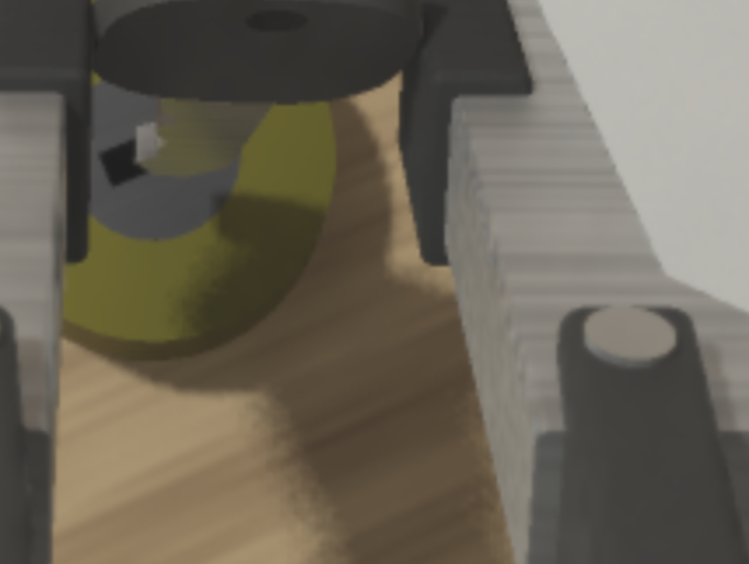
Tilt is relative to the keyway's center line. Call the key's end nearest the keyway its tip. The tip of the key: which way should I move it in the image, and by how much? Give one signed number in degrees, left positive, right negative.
-9°
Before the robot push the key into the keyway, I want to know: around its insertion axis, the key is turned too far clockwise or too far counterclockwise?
Too far clockwise
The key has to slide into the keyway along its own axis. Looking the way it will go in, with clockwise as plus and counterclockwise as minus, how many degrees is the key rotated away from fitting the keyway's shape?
+23°
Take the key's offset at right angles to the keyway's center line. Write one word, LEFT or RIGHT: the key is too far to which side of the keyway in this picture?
RIGHT
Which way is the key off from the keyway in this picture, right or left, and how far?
Right, 1.2 mm
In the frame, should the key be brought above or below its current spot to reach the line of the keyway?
Above
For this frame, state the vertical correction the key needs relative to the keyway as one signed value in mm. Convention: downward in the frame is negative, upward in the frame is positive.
+2.4 mm
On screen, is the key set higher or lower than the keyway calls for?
lower
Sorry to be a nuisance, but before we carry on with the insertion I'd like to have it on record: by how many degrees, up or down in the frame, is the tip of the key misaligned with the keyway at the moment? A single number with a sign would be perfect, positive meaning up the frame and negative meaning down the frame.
-3°
